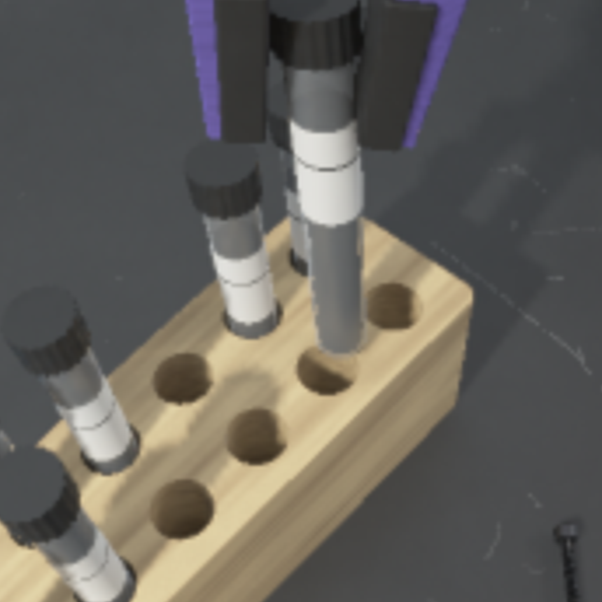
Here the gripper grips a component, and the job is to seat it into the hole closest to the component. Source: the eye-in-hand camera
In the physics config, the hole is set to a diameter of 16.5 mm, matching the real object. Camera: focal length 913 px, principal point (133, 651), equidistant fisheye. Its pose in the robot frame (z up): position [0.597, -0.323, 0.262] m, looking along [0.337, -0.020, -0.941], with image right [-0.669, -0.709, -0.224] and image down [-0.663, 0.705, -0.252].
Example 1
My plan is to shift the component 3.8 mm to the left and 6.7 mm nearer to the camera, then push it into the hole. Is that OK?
Yes. It's already straight, so go ahead.

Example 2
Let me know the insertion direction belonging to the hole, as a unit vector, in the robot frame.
[0.00, 0.00, -1.00]

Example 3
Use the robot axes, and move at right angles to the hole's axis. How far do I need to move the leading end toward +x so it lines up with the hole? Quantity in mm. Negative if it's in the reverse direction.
-1.9

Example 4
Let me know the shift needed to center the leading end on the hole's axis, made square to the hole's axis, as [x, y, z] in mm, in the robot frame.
[-1.9, 7.4, 0.0]

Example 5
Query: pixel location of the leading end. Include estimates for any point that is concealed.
(340, 339)

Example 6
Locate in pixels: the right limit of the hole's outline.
(359, 367)

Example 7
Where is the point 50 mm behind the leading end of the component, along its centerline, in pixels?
(332, 212)

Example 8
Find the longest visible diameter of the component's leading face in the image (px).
45 px

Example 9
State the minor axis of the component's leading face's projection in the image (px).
37 px

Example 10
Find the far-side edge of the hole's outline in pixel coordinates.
(326, 342)

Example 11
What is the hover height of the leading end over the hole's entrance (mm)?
3.3 mm

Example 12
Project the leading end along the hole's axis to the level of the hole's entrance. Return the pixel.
(340, 346)
